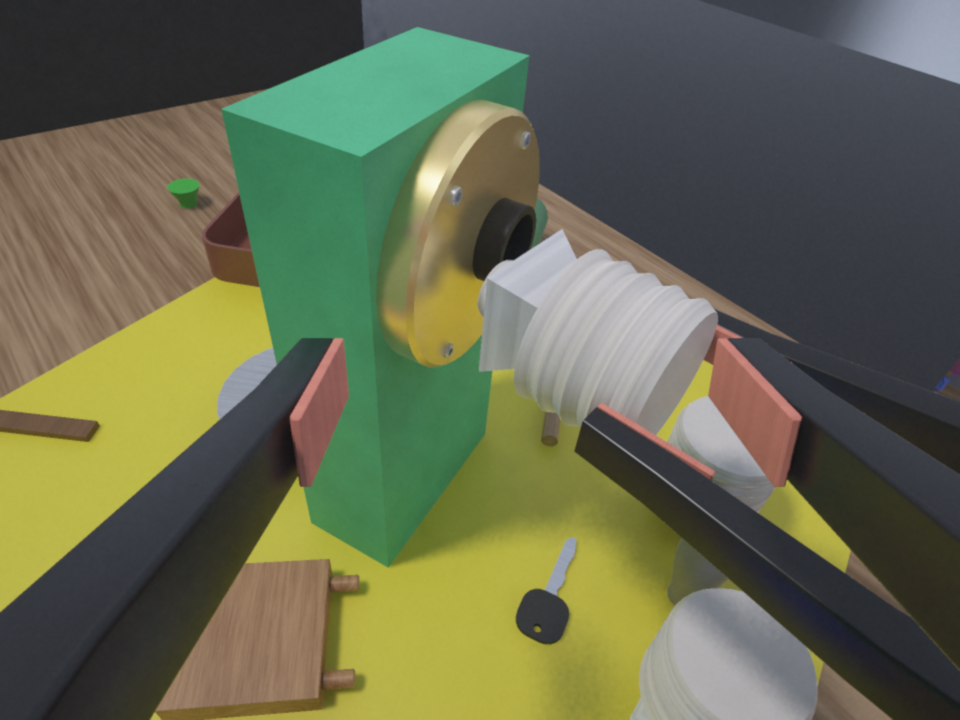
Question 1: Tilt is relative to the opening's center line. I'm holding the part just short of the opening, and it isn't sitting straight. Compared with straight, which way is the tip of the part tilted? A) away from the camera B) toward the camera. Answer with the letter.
A

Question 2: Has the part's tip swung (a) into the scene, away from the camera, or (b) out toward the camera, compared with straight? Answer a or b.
a

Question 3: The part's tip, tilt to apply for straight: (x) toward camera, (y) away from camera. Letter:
x

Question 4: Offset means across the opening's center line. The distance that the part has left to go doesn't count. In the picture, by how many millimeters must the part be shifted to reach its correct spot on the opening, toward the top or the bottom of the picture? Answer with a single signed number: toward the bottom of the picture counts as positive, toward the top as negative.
-15.4 mm

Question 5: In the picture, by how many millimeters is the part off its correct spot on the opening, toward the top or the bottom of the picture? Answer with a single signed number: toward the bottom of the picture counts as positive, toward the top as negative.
+15.4 mm

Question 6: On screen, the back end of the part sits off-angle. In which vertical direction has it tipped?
Down

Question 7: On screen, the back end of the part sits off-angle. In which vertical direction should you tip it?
Up

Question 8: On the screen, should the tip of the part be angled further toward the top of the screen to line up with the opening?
No

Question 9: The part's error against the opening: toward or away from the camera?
Toward

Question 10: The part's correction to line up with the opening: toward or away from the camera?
Away
